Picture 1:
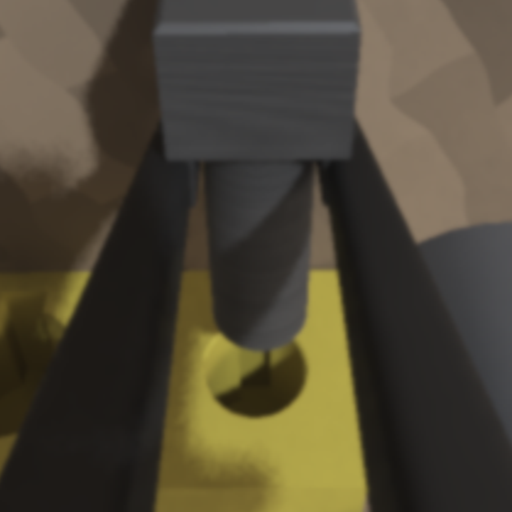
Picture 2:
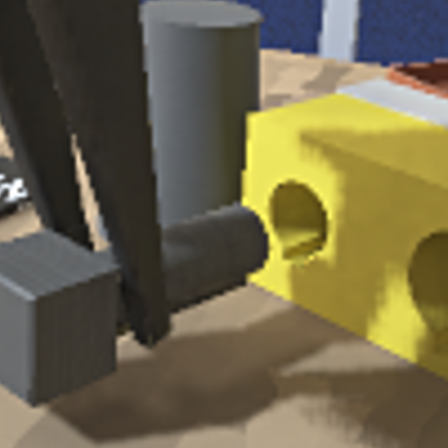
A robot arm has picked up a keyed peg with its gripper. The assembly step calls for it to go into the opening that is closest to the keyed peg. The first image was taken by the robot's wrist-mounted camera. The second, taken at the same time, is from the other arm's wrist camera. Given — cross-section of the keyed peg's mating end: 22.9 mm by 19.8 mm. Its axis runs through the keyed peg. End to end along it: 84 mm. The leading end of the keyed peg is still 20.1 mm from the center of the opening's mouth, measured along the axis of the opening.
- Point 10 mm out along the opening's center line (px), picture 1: [254, 341]
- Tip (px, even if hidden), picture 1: [260, 311]
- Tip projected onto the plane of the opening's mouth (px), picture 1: [260, 364]
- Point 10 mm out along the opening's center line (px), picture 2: [274, 228]
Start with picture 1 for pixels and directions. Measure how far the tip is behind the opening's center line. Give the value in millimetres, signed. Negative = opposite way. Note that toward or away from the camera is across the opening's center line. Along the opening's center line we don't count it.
1
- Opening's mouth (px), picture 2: [297, 220]
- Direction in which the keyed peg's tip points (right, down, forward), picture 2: [0.70, -0.15, 0.70]
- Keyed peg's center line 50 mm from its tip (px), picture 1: [258, 138]
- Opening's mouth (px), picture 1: [254, 367]
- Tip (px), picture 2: [246, 237]
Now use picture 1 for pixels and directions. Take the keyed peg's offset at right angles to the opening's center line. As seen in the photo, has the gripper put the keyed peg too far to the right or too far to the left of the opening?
It has put it too far to the right.
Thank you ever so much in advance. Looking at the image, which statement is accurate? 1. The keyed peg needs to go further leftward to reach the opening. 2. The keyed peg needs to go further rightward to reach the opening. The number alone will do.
1
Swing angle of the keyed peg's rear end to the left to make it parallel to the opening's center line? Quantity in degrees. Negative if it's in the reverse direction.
-0.1
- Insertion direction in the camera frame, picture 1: [0.01, 0.78, 0.63]
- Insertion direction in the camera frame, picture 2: [0.70, -0.14, 0.70]
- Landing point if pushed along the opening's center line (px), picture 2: [294, 220]
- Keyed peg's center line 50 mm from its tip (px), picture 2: [108, 288]
